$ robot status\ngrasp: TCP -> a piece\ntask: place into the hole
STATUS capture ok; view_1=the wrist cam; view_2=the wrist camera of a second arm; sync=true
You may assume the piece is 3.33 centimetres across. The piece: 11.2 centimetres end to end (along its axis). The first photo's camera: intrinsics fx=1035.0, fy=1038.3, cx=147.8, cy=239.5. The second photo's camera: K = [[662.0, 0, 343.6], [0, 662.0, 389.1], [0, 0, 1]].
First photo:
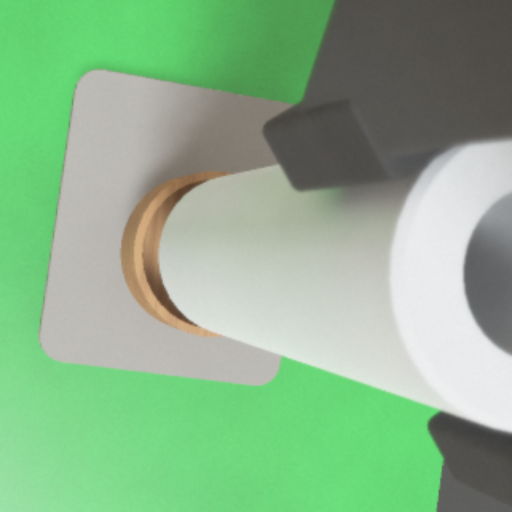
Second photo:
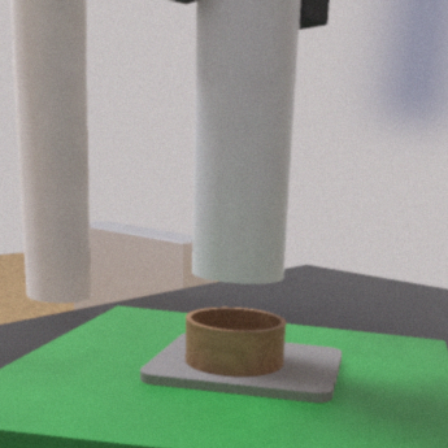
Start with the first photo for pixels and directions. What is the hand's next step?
It's lined up and straight, so push it straight in.

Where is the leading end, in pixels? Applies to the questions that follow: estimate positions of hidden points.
(236, 255)

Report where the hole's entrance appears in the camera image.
(215, 254)

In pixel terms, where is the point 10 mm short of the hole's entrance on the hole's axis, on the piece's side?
(227, 254)

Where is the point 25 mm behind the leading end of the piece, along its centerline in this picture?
(274, 257)

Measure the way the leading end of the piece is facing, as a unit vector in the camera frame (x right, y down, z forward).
[-0.20, 0.00, 0.98]

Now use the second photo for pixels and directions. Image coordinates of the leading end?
(238, 274)

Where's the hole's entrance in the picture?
(236, 318)

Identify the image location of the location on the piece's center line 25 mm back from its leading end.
(241, 204)

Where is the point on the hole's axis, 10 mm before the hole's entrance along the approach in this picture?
(237, 292)

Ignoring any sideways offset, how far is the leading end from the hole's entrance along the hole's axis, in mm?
16.7 mm

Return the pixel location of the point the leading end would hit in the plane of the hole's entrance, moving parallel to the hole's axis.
(236, 318)

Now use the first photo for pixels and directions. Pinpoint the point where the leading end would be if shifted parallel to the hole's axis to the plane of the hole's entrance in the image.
(215, 254)
